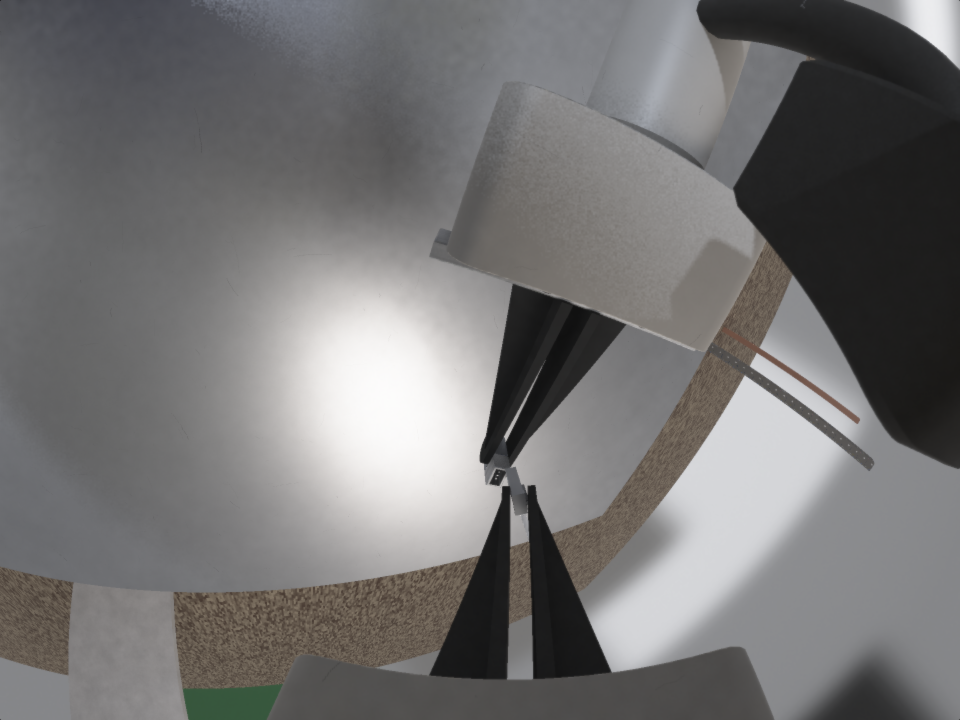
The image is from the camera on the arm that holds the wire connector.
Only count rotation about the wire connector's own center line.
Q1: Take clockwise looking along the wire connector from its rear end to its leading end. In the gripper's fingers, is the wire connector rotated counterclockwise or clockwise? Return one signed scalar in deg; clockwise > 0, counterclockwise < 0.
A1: -6.6
